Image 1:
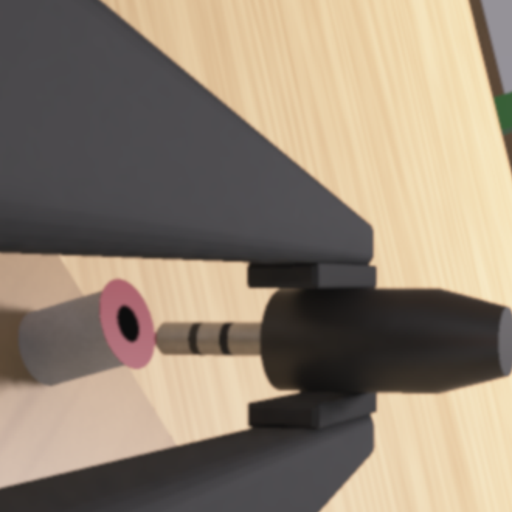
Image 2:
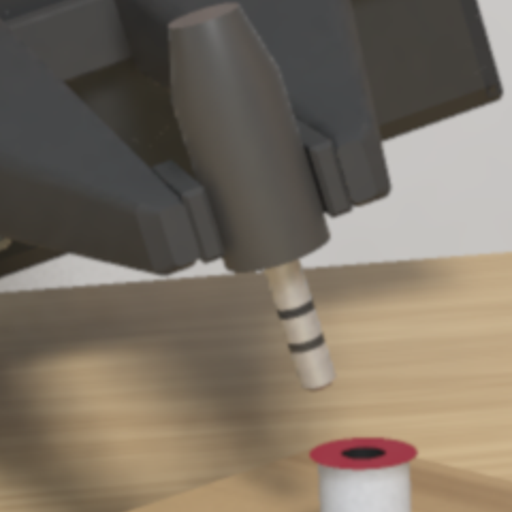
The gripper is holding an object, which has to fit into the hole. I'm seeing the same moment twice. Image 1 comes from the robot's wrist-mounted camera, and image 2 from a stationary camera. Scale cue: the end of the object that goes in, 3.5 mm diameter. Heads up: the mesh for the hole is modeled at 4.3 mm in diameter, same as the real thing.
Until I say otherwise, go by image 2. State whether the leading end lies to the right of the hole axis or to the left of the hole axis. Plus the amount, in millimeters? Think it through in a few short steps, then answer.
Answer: Leading end at [320, 386], hole at [363, 453]
Gap along the axis ≈ 5.9 mm
Pushed straight in, it lands at [322, 444]
Its miss has a component of 40.7 px to the left
Scale that way ≈ 10.54 px/mm
Offset = 40.7 / 10.54 = 3.9 mm
Answer: 3.9 mm left
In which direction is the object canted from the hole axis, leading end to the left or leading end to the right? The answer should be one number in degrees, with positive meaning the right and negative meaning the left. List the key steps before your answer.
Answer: Leading end at [320, 386]
30 mm back along its center line: [227, 93]
If it were straight, that would be at [308, 76]
The difference has a component of 80.9 px to the left
At about 10.77 px/mm, that's 80.9 / 10.77 = 7.5 mm
Its rear end leans asin(7.5 / 30) = 14° that way, so its leading end points to the right
Answer: 14
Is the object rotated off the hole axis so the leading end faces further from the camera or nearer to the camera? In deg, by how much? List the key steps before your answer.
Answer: If it were straight, the object would be seen about 74° from end-on
It's seen about 72° from end-on
Its rear end leans 74 - 72 = 2° nearer to the camera, so its leading end points further from the camera
Answer: 2 deg further
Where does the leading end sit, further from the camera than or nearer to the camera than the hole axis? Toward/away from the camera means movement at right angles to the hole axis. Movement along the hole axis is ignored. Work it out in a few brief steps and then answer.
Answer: Image 2: leading end at [320, 386], hole at [363, 453]
Image 1: leading end at [160, 338], hole at [128, 323]
Let g be the gap along the axis, d the offset away from image 2's camera, and s the offset to the right in image 2
s ≈ -3.9 mm
In image 2 it looks 6.5 mm out along the axis: 0.95 g + 0.3 d = 6.5
In image 1 it looks 2.7 mm out along the axis: 0.86 g - 0.48 d + 0.19 s = 2.7
Solving: g = 5.8 mm, d = 3.3 mm
Answer: further
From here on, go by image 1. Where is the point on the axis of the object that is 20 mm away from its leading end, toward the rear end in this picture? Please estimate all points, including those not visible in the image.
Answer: [337, 339]
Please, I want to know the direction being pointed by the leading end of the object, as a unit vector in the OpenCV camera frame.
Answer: [-0.96, 0.01, 0.27]
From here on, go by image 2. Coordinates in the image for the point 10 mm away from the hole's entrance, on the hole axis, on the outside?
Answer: [359, 351]
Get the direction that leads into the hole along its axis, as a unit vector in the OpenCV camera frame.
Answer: [0.06, 0.97, 0.22]
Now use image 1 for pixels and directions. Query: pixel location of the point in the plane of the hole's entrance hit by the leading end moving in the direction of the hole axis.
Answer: [113, 351]
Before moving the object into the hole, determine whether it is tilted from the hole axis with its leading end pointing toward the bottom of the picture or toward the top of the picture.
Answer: up
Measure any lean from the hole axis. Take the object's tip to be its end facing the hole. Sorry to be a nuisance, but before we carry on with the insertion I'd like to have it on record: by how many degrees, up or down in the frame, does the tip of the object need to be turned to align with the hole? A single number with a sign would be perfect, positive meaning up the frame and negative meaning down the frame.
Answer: -15°
